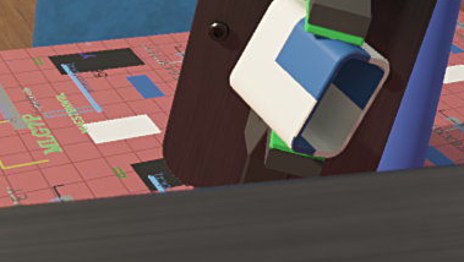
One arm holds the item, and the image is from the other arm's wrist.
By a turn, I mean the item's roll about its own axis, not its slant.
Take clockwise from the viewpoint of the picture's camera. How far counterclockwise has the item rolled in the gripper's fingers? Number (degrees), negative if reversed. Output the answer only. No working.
-18.2

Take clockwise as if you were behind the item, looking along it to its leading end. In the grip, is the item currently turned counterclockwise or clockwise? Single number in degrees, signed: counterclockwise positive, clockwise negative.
18.2

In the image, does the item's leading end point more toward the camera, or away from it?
toward
